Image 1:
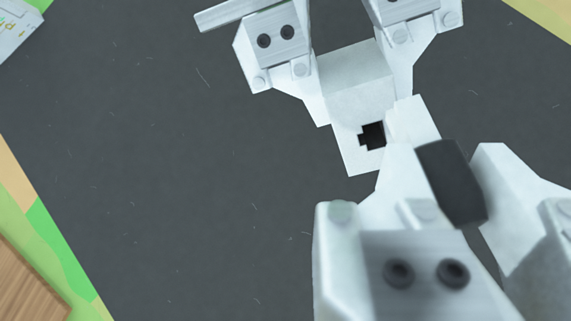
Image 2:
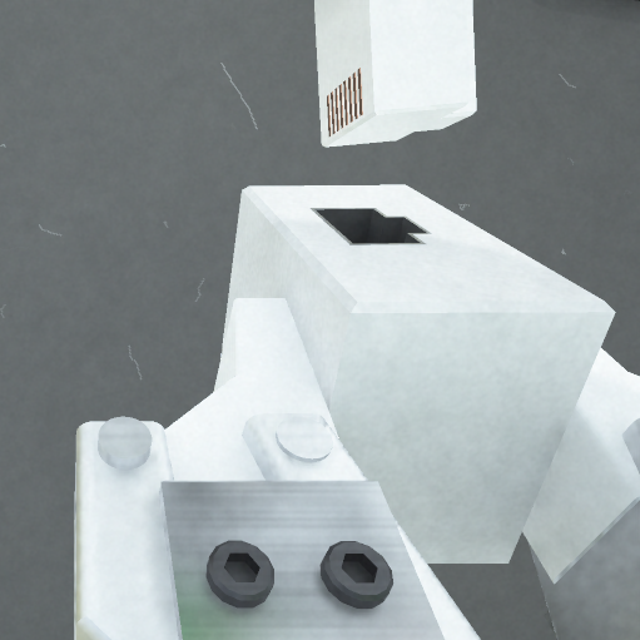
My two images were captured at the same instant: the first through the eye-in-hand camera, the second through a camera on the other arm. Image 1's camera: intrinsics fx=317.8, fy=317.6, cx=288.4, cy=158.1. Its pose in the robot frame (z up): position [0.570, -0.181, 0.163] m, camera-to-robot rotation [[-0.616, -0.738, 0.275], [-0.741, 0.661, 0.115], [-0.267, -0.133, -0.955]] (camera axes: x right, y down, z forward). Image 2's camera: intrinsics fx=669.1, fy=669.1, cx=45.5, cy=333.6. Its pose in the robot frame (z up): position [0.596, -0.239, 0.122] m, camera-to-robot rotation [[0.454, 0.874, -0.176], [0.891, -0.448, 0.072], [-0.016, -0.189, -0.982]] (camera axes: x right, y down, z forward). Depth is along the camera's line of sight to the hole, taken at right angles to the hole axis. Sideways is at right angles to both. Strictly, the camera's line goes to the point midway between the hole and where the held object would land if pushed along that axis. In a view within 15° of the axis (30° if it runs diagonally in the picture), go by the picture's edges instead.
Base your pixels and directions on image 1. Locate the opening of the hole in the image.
[374, 136]
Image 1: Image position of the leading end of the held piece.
[404, 108]
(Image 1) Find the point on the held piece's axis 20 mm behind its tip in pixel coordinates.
[434, 173]
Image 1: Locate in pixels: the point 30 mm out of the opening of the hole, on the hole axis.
[396, 200]
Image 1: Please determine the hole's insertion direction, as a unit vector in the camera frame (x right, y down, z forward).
[0.00, -0.66, 0.75]
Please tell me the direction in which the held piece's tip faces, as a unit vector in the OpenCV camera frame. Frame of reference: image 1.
[-0.21, -0.87, 0.44]
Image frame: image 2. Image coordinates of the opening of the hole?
[363, 225]
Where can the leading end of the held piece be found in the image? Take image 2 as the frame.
[387, 129]
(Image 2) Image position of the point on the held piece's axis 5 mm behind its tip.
[384, 65]
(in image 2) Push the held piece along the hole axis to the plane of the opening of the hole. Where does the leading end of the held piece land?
[351, 292]
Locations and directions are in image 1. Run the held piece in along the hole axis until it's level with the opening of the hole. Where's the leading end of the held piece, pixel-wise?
[392, 83]
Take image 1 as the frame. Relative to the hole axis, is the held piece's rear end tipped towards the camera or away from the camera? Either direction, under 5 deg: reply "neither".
Away
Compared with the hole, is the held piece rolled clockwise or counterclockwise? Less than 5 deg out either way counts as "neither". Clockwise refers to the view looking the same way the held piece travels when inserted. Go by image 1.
neither
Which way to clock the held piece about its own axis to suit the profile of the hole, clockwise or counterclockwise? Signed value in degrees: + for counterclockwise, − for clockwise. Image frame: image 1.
+2.6
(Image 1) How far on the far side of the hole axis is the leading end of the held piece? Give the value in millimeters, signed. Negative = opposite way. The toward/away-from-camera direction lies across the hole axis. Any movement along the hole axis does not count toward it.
-17
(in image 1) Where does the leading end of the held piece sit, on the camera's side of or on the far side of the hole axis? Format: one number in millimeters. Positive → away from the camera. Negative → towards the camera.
-17
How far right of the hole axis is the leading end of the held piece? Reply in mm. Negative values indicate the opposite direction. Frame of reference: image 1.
+11
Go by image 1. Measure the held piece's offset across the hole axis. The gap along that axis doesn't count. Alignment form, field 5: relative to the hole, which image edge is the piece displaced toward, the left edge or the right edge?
Right edge
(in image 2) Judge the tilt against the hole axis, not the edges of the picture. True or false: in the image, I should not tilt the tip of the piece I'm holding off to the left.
False
